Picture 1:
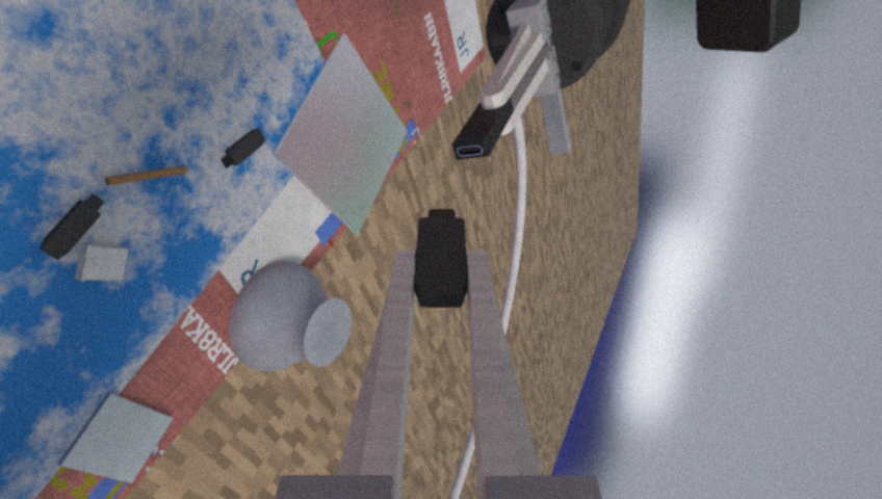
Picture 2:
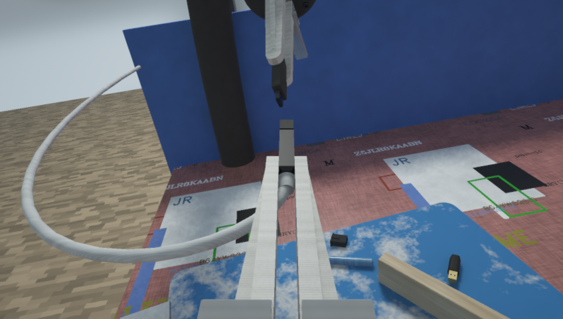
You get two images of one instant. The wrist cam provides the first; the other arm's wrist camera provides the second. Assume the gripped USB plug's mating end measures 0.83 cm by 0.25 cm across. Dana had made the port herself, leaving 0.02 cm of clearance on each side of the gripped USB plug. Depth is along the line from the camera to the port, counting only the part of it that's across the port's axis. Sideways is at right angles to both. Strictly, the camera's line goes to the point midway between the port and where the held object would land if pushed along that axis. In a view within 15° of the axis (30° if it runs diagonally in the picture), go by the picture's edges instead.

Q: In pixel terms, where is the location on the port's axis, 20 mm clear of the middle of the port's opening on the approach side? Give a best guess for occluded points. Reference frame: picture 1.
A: (450, 182)
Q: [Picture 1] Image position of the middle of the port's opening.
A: (469, 150)
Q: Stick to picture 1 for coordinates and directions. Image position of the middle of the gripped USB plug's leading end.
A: (441, 212)
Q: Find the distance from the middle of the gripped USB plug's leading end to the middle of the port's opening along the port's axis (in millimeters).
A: 30.3
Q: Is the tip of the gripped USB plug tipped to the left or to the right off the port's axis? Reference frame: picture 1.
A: Left
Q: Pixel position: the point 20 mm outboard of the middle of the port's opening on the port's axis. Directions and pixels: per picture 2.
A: (286, 110)
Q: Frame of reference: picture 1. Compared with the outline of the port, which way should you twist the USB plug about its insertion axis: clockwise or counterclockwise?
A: Twist it counterclockwise.
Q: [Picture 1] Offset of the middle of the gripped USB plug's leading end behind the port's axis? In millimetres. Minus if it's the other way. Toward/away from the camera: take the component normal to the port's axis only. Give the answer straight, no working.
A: 3.4
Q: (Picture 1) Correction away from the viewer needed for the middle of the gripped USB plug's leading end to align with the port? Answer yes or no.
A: No
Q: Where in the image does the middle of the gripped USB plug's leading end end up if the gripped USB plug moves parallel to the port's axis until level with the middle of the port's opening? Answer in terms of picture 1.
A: (471, 161)
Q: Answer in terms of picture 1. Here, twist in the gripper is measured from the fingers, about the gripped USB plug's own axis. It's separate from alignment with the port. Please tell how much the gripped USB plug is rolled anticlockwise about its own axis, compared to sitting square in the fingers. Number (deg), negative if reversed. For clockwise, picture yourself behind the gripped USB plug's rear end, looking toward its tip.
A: 0
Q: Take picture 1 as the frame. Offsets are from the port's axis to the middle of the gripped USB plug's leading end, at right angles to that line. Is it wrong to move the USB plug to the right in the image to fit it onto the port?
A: Yes
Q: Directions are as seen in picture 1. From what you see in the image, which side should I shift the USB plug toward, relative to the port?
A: The left
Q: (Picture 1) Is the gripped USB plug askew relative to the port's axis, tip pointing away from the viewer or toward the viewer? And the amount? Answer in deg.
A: 14 degrees away
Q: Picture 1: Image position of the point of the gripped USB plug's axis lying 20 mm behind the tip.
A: (441, 250)
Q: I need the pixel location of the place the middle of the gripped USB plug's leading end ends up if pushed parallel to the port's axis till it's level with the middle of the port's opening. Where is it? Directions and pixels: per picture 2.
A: (278, 131)
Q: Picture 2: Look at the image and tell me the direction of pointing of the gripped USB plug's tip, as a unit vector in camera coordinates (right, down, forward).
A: [0.01, 0.83, -0.56]
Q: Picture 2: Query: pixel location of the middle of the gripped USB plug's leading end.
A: (279, 102)
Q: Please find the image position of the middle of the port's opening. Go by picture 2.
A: (286, 130)
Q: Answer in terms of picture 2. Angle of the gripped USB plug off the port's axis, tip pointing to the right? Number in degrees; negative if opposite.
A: 1
